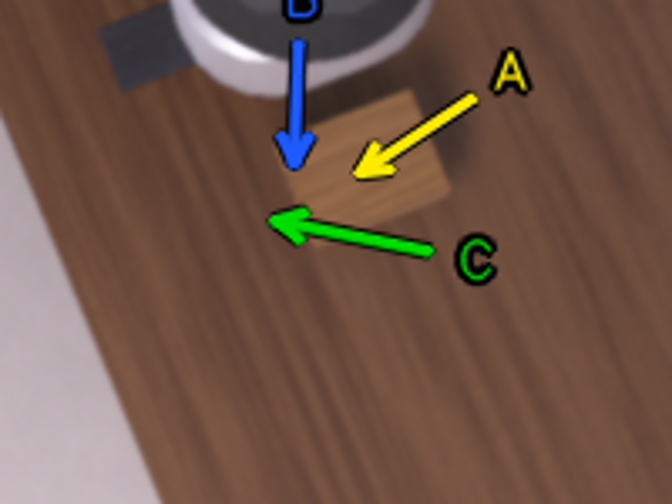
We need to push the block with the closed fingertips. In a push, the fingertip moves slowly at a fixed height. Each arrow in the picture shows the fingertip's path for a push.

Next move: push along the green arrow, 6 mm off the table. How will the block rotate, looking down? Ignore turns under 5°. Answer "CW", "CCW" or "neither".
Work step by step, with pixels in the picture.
The push goes from (428, 251) to (275, 220).
In the picture, it goes mostly left.
The center of mass is at (362, 169).
The push's line passes below the center of mass.
Pushing left, below the center of mass, turns it clockwise.
Answer: CW
